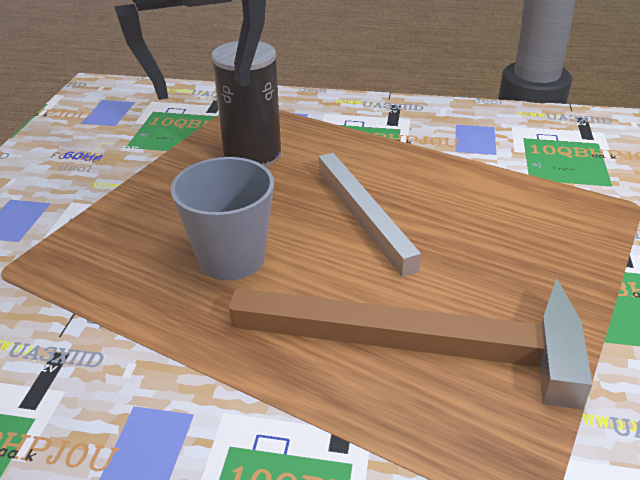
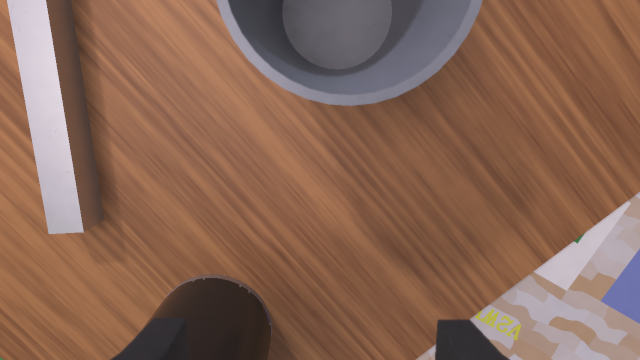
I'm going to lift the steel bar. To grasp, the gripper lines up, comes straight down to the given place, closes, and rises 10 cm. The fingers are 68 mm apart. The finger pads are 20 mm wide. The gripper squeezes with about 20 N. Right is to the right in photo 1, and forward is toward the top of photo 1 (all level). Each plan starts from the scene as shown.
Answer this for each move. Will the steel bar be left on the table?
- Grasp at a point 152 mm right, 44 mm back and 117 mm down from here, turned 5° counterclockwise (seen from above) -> No
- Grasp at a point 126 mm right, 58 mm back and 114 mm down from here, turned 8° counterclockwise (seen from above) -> Yes
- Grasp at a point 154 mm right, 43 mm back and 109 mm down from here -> No
